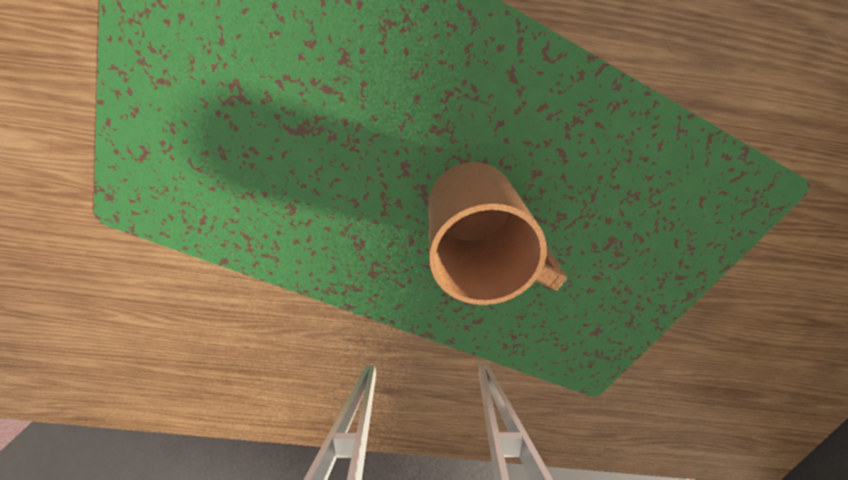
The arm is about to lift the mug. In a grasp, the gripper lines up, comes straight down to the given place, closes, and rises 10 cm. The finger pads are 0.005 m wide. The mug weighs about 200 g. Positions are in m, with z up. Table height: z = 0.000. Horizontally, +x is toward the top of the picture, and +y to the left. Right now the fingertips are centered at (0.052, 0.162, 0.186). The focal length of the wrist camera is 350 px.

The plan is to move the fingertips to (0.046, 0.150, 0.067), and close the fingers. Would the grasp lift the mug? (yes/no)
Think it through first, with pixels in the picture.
Open fingertips: (416, 235) and (472, 235)
Their height above the table: 0.067 m
Way in: clear.
The fingers overlap it by 0.023 m from their tips.
Width at the pads: 0.004 m
Once gripped, the pads press on it head-on.
Weight: about 200 g
Center of mass: (484, 227), 0.040 m horizontally from the middle of where it's gripped
The pads can hold that.
Answer: yes
